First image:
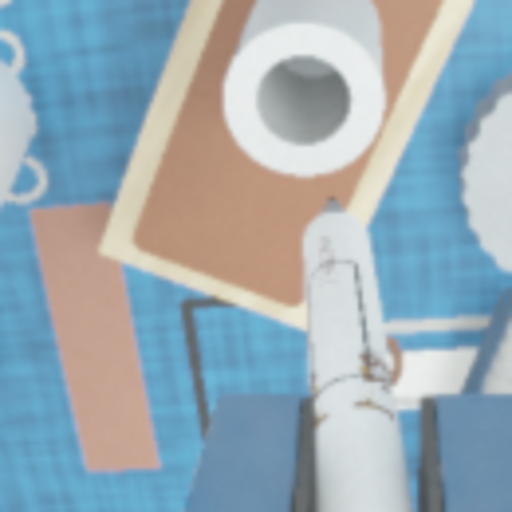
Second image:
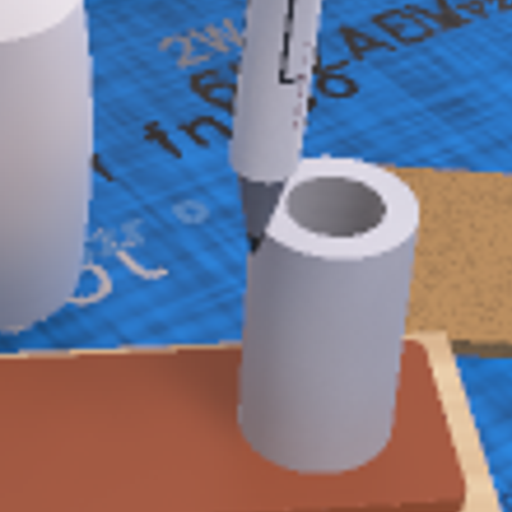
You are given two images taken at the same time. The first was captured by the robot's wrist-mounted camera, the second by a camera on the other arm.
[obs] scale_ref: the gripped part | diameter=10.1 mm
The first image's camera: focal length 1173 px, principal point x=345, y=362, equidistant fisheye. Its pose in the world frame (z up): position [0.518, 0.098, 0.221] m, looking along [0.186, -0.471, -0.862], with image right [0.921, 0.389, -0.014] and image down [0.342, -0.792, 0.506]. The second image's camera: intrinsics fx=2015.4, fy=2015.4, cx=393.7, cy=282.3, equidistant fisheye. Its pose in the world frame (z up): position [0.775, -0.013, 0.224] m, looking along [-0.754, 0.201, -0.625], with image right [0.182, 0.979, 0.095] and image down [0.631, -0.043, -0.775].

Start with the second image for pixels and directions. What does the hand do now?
Tilt the gripped part's rear end 2 deg left and 3 deg away from the camera, pivoting on its leading end. Shift the gripped part 11.8 mm right and 13.4 mm away from the camera. Then push it straight in.
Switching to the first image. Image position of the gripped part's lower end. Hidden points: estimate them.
x=331, y=199
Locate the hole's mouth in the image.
x=303, y=100
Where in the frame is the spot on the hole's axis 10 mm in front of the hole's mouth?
x=300, y=120
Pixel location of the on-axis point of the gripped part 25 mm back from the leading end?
x=338, y=262
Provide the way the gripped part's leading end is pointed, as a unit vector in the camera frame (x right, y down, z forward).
[-0.05, -0.50, 0.86]
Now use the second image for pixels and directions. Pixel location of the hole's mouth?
x=335, y=206
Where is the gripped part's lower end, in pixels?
x=253, y=252
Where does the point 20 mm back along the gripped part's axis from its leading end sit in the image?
x=266, y=147
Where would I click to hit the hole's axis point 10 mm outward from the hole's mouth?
x=340, y=153
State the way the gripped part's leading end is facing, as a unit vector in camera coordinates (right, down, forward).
[-0.14, 0.74, 0.66]
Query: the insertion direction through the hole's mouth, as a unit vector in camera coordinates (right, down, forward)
[-0.09, 0.77, 0.63]
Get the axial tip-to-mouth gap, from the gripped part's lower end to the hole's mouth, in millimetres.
0.2
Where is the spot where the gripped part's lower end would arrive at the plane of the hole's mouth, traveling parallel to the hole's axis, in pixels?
x=253, y=253
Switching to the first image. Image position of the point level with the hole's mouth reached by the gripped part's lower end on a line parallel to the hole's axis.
x=331, y=198
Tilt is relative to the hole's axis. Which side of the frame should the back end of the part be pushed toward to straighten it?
Left
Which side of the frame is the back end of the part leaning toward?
Right
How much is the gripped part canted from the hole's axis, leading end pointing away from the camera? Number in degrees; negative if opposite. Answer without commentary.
1
